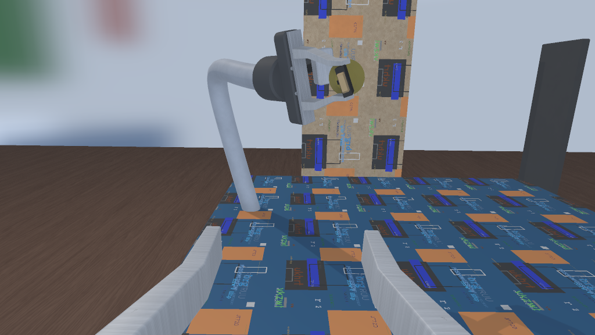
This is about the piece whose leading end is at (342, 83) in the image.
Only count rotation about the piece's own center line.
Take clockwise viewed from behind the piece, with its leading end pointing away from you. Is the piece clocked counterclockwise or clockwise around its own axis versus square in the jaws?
clockwise
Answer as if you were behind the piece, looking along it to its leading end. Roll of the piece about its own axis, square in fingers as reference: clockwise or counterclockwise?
clockwise
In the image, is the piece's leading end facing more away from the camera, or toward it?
toward
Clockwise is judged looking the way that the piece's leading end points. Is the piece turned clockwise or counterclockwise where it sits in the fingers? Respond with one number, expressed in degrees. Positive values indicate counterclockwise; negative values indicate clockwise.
-11
